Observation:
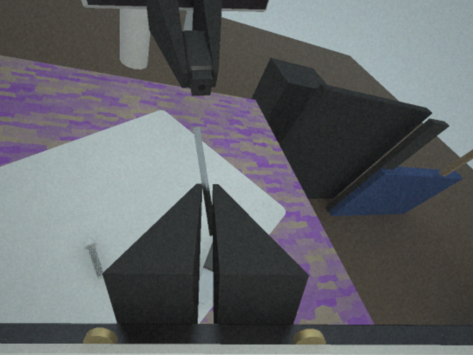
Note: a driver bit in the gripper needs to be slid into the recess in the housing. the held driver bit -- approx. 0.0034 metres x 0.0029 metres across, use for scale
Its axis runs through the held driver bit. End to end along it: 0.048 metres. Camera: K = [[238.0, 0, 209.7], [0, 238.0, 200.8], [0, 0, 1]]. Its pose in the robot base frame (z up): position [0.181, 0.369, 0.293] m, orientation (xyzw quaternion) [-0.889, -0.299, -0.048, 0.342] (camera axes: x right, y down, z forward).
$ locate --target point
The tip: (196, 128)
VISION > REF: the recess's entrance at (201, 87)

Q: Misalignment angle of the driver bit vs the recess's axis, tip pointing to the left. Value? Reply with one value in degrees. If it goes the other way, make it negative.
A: -1.6

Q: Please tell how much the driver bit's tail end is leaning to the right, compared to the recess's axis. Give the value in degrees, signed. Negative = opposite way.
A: -1.6

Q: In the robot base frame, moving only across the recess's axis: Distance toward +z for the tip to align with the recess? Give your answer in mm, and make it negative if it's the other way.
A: +4

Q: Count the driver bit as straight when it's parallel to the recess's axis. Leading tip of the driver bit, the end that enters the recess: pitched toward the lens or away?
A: Toward the lens

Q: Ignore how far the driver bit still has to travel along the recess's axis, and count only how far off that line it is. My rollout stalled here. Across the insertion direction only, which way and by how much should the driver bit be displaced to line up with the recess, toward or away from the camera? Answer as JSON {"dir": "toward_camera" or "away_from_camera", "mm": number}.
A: {"dir": "toward_camera", "mm": 1}

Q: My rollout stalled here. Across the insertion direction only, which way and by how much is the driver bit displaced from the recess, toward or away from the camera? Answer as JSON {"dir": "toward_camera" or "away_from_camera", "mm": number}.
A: {"dir": "away_from_camera", "mm": 1}

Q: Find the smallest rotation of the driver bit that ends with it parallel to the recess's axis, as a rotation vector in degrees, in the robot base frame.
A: [-5, -5, -2]

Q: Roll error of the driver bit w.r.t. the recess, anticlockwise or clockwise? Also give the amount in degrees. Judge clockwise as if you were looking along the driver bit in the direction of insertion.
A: Hard to tell from this view: somewhere between 9.0° clockwise and 33.0° anticlockwise. I'd look again from closer, or from another side.
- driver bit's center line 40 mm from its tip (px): (210, 216)
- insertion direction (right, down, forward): [-0.17, -0.93, 0.33]
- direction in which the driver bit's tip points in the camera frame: [-0.15, -0.97, 0.20]
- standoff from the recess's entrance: 20 mm
